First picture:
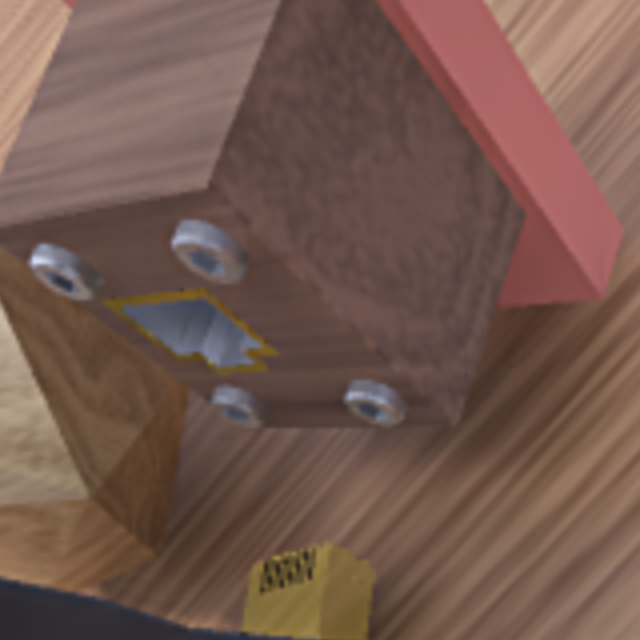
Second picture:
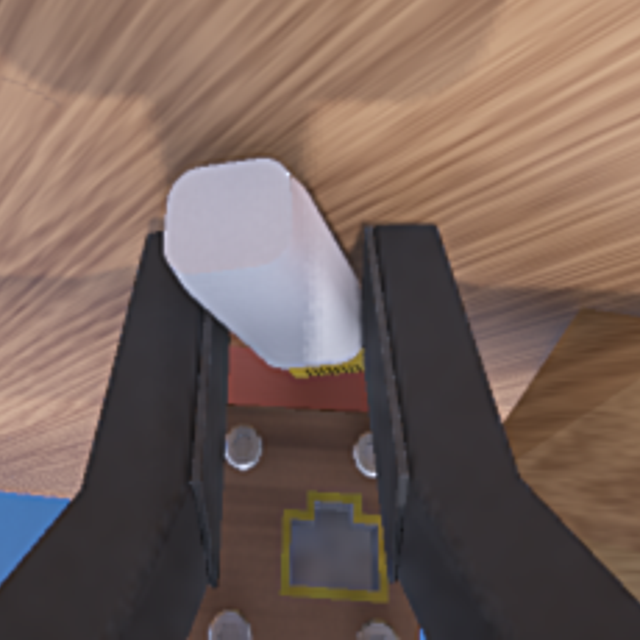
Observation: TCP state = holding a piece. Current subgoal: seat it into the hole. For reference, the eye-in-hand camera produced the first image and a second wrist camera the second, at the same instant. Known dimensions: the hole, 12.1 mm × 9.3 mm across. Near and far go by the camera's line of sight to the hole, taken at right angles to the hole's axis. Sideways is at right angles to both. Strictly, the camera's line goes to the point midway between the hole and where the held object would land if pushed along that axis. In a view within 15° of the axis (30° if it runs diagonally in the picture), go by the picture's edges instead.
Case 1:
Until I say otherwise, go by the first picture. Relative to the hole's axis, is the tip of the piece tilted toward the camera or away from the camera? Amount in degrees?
Away, 11.0 deg
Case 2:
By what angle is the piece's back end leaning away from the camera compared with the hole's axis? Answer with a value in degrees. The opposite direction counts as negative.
-11.0
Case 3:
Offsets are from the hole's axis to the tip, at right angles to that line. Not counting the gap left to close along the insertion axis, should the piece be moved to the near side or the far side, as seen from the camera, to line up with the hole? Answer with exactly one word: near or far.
near
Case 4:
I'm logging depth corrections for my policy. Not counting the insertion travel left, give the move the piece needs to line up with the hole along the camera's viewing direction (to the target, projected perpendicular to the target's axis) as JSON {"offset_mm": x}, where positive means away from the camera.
{"offset_mm": -13.4}
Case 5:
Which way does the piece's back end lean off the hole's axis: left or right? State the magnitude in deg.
Right, 8.9 deg
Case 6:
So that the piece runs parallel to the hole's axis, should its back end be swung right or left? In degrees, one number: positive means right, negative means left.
-8.9
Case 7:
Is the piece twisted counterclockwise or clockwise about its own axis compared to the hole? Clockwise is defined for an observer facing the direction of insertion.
Counterclockwise
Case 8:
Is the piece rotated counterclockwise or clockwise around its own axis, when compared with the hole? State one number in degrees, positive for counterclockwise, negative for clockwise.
+4.1
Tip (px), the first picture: (313, 565)
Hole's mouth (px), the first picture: (190, 327)
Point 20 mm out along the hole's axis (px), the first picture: (114, 524)
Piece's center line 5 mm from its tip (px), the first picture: (307, 607)
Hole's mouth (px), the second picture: (334, 554)
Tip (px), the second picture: (335, 348)
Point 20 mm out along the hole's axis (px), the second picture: (339, 548)
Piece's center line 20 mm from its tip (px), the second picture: (301, 305)
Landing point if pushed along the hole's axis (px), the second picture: (332, 369)
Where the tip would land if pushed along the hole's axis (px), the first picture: (351, 456)
